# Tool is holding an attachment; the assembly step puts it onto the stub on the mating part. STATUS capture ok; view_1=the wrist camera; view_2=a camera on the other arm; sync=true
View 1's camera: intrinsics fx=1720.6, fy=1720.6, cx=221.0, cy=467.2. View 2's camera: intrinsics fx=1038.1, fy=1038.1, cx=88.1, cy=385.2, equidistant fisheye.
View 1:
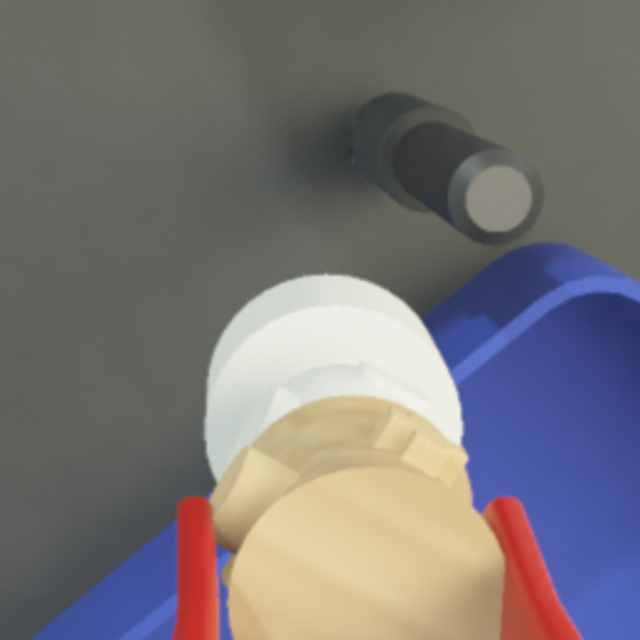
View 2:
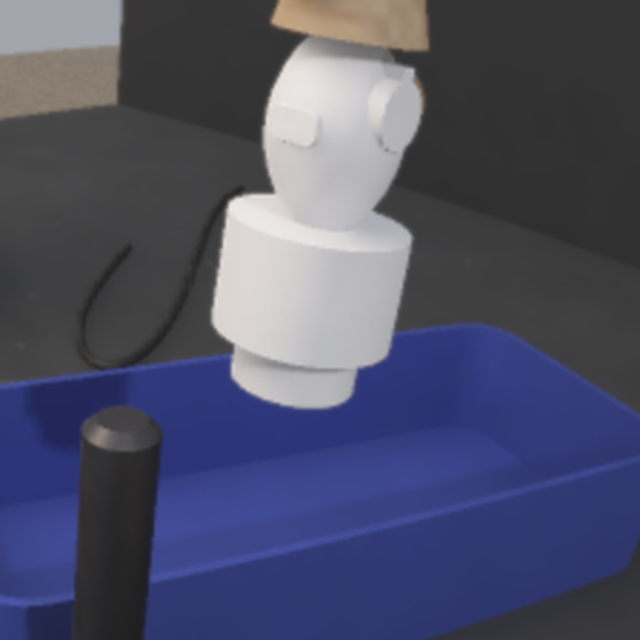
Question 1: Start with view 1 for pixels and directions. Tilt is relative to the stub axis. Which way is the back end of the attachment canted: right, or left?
It's canted left.
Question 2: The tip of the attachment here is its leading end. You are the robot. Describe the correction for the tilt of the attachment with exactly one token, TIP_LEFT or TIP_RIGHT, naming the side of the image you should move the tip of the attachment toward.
TIP_LEFT
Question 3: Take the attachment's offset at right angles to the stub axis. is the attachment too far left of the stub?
yes
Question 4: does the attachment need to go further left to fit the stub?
no
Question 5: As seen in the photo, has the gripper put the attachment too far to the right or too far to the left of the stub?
It has put it too far to the left.
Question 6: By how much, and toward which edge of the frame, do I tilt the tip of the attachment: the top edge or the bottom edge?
1.9° toward the bottom edge
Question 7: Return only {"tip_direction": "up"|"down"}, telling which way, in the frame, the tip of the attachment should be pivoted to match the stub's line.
{"tip_direction": "down"}
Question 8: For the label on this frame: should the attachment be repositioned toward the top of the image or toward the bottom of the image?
Top
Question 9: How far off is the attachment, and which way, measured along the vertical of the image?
22.2 mm toward the bottom
